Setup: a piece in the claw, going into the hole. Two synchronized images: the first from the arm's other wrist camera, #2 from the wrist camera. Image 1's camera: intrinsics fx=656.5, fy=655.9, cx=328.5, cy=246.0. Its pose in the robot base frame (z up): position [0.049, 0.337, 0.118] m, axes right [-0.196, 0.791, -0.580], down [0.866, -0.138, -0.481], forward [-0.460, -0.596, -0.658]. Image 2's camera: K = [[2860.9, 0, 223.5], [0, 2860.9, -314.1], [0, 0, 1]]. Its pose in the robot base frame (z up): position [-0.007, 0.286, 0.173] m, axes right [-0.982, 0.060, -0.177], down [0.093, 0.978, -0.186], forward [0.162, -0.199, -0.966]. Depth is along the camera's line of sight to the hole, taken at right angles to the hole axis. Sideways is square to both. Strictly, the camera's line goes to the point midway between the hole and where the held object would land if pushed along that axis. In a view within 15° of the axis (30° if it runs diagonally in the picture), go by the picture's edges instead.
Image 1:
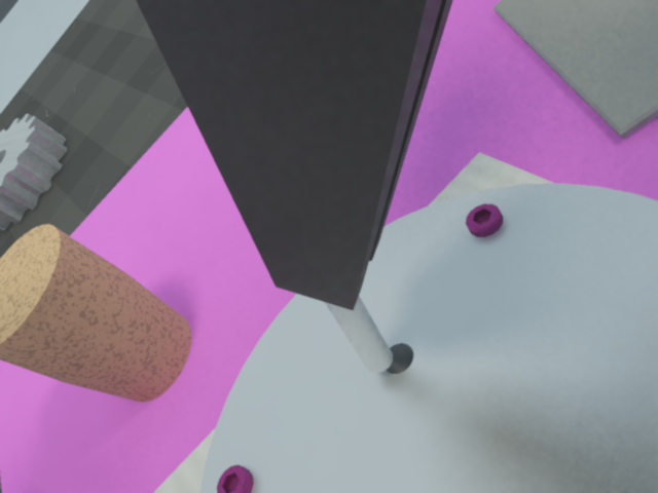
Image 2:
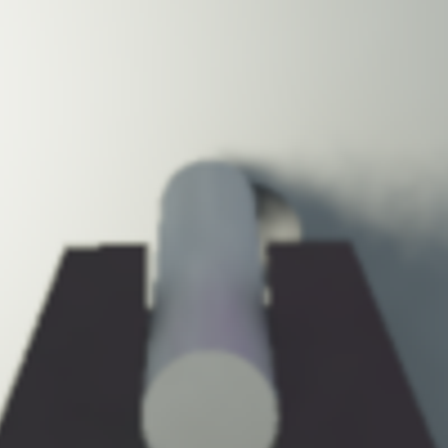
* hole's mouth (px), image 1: (398, 358)
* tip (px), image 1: (378, 359)
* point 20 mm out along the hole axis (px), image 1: (331, 285)
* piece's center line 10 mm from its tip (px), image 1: (355, 321)
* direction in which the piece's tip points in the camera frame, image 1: [0.37, 0.64, 0.68]
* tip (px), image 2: (207, 206)
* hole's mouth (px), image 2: (245, 237)
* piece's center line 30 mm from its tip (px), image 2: (209, 363)
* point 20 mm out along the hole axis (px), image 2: (216, 273)
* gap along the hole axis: 2.5 mm
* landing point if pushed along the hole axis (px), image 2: (210, 203)
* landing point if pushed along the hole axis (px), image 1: (386, 367)

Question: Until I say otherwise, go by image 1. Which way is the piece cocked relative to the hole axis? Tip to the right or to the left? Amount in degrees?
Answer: left, 8 degrees

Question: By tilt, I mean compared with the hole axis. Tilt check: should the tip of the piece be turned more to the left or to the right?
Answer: right
